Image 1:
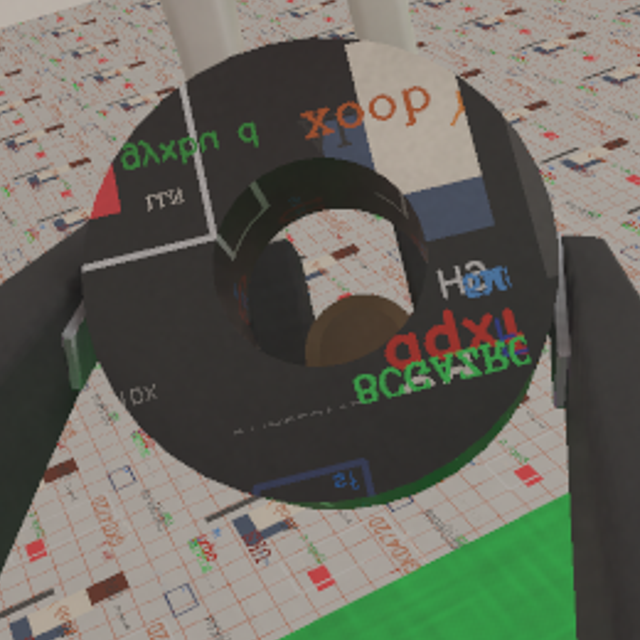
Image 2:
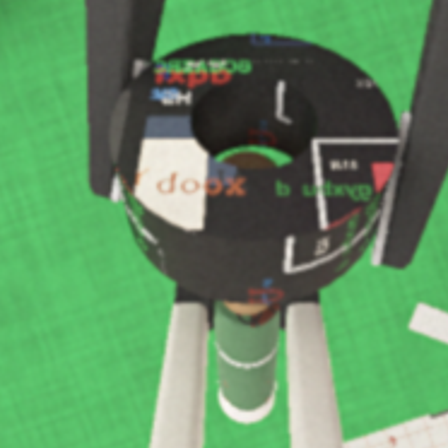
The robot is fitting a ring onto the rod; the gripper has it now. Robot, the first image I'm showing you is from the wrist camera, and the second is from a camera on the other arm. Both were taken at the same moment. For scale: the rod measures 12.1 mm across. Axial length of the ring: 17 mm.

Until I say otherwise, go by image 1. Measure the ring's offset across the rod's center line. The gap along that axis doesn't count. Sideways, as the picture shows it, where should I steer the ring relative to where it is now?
Further right

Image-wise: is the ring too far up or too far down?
Too far up
